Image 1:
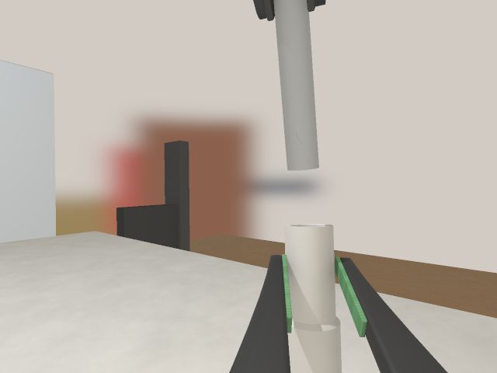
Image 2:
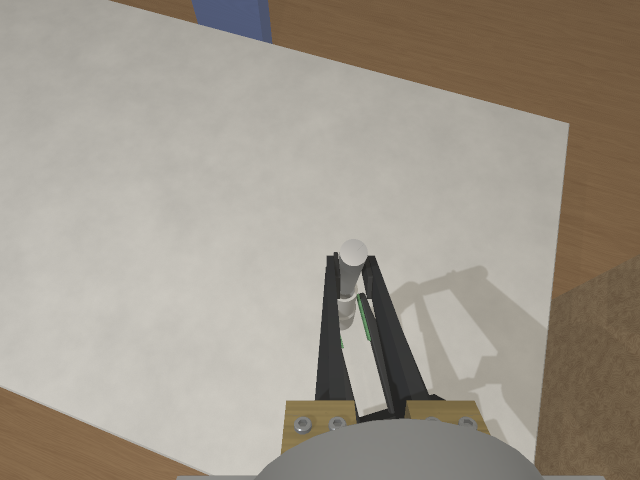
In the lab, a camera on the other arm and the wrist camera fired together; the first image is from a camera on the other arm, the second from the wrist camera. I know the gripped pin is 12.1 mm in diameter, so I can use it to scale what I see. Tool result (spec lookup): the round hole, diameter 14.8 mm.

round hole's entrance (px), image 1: (308, 225)
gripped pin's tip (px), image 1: (303, 168)
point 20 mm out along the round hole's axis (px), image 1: (307, 175)
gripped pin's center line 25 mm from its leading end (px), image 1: (298, 102)
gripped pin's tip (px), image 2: (345, 285)
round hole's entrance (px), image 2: (344, 288)
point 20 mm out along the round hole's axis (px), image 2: (345, 277)
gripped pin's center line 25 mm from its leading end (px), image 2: (347, 278)
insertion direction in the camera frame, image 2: [0.01, 0.49, 0.87]
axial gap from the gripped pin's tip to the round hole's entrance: 22.2 mm
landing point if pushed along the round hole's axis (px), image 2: (343, 297)
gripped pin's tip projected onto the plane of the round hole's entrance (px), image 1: (304, 226)
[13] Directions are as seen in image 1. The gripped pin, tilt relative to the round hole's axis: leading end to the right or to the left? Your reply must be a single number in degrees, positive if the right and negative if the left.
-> 2.7
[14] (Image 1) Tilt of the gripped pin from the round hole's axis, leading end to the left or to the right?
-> right
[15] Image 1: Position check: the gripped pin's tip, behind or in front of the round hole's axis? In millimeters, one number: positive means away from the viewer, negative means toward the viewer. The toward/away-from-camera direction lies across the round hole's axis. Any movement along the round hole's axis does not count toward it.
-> -6.3
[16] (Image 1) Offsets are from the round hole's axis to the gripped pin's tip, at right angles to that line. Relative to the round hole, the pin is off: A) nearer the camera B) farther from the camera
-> A
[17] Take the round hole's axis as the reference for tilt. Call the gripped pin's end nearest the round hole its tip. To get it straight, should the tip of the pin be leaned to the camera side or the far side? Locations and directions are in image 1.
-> Lean it 12.9° to the camera side.
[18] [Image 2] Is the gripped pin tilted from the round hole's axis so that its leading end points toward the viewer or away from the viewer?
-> away
